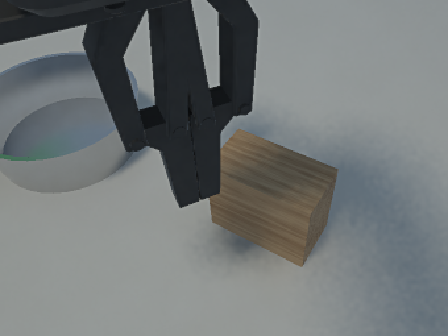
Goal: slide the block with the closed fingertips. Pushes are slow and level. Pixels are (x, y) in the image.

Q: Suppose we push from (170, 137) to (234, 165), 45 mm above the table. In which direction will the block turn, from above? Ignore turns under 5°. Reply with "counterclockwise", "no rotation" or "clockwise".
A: no rotation
